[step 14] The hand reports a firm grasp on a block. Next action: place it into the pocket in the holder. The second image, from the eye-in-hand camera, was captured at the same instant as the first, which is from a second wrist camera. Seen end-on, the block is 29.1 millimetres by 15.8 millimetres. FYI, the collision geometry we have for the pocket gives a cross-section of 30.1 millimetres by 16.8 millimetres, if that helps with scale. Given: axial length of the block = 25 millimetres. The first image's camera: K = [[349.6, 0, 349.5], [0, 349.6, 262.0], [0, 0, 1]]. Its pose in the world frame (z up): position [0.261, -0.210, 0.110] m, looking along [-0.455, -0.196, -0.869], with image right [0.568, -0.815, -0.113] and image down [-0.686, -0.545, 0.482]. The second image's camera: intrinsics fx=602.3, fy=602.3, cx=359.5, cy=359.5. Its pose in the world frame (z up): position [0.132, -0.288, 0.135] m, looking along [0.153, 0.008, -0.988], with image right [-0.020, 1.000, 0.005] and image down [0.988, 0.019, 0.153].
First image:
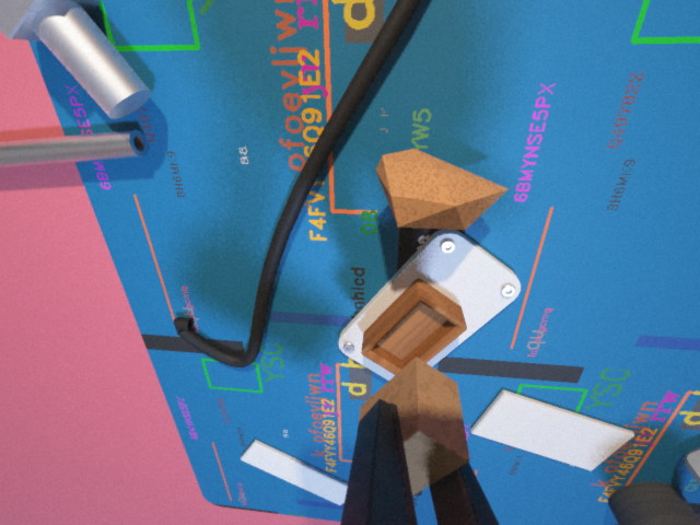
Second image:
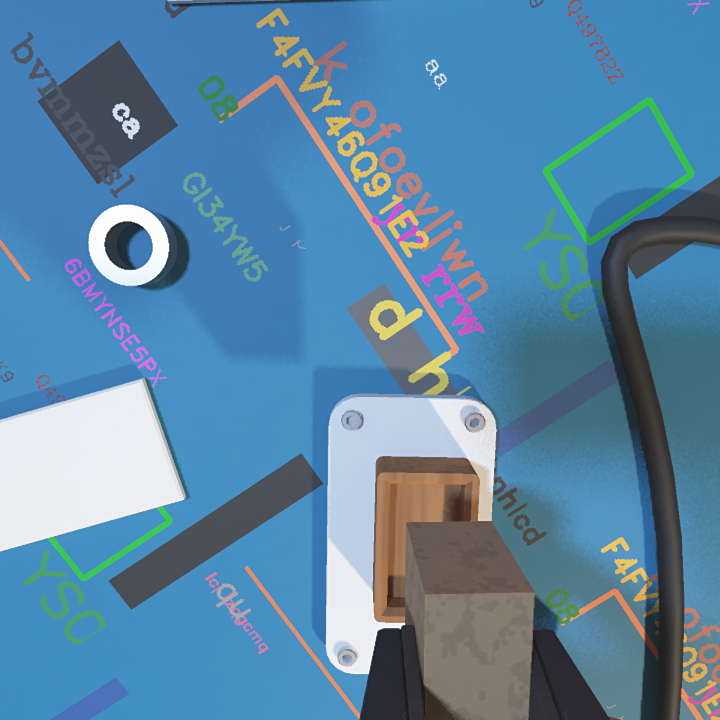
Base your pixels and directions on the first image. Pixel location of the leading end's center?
(406, 394)

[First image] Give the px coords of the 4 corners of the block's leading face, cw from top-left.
(360, 405), (416, 356), (457, 382), (398, 427)

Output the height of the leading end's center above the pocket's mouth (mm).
23.7 mm

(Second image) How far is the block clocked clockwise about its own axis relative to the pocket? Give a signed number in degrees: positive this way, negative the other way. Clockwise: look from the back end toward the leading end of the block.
-1.2

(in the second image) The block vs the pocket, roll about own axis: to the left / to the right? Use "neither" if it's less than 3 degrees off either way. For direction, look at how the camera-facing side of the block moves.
neither

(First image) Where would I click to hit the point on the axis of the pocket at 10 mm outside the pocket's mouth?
(412, 360)

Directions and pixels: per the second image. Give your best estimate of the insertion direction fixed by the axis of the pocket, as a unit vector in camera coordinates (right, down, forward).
[-0.01, -0.15, 0.99]

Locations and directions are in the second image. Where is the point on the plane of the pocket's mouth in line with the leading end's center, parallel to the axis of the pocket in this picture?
(431, 538)

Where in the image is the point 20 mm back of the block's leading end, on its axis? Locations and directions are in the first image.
(406, 453)

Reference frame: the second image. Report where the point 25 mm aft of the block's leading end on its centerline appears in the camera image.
(477, 686)

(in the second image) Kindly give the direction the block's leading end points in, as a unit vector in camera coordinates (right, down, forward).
[-0.04, -0.15, 0.99]

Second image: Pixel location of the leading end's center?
(447, 595)

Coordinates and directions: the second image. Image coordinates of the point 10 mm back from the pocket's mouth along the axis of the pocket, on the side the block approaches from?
(431, 571)

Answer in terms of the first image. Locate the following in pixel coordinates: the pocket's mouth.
(411, 341)

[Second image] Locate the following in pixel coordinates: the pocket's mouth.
(425, 549)

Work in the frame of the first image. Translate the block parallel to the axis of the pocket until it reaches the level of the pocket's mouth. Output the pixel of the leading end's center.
(404, 343)

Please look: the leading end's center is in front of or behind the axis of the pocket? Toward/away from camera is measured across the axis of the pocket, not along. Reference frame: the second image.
in front

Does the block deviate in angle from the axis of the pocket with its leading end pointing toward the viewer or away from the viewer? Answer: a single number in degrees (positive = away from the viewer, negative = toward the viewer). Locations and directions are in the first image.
1.0

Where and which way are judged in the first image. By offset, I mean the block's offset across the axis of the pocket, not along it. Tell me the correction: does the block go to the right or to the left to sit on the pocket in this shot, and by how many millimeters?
To the right, 2.7 millimeters

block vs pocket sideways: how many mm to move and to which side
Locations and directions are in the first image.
2.7 mm, right
